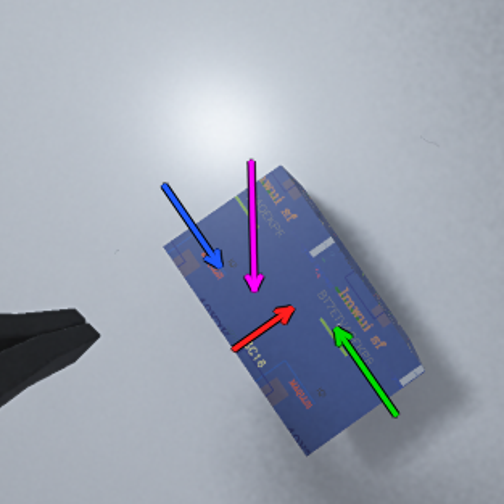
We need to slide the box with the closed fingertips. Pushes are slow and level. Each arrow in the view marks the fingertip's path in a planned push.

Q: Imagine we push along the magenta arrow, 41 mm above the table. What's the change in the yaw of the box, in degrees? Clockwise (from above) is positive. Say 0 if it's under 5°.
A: -20
